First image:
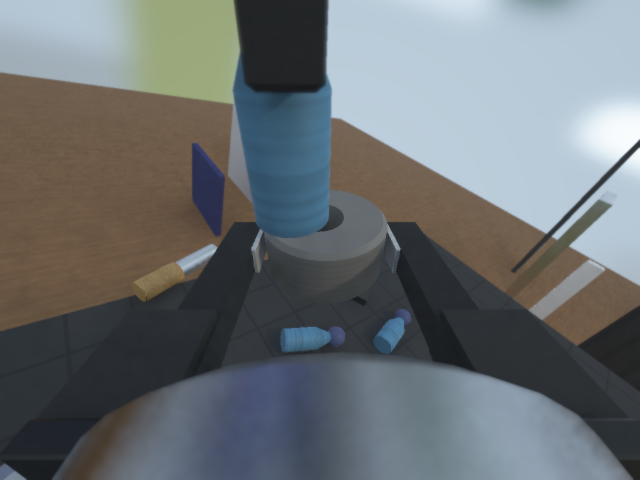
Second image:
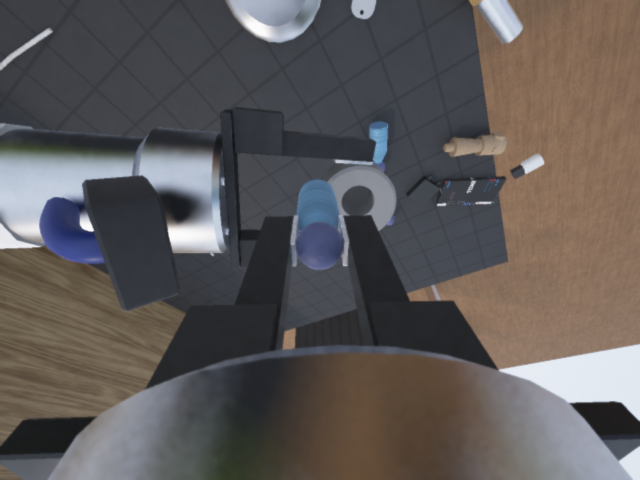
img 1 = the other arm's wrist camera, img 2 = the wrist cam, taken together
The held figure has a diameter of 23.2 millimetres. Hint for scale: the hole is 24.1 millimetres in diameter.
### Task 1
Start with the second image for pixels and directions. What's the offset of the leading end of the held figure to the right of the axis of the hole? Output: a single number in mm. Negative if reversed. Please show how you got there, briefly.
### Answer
Leading end at (317, 197), hole at (358, 201)
Gap along the axis ≈ 19.5 mm
Pushed straight in, it lands at (316, 187)
Its miss has a component of 36.7 px left
Scale that way ≈ 1.41 px/mm
Offset = 36.7 / 1.41 = 26.0 mm
Final answer: -26.0
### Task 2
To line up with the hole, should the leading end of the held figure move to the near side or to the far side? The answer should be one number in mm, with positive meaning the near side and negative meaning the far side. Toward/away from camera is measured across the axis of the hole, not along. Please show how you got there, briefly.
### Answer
The second image: leading end at (317, 197), hole at (358, 201)
The first image: leading end at (292, 217), hole at (318, 216)
Let g be the gap along the axis, d the offset away from the second image's camera, and s the offset to the right in the second image
s ≈ -26.0 mm
In the second image it looks -13.2 mm out along the axis: 0.4 g + 0.91 d + 0.16 s = -13.2
In the first image it looks -0.2 mm out along the axis: 0.84 g + 0.19 d + 0.5 s = -0.2
Solving: g = 19.4 mm, d = -18.5 mm
Final answer: -18.5
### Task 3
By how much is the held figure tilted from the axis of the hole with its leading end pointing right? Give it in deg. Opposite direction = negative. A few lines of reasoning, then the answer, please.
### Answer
Leading end at (317, 197)
50 mm back along its center line: (319, 234)
If it were straight, that would be at (319, 234)
The difference has a component of 0.0 px right
At about 2.11 px/mm, that's 0.0 / 2.11 = 0.0 mm
Its back end leans asin(0.0 / 50) = 0° that way
Final answer: 0
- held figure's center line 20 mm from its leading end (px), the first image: (288, 155)
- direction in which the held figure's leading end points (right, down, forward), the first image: [0.00, 0.79, 0.61]
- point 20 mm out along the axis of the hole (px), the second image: (362, 212)
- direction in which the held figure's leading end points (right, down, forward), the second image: [-0.03, -0.49, 0.87]
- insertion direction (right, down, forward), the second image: [-0.03, -0.49, 0.87]
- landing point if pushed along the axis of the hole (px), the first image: (296, 262)
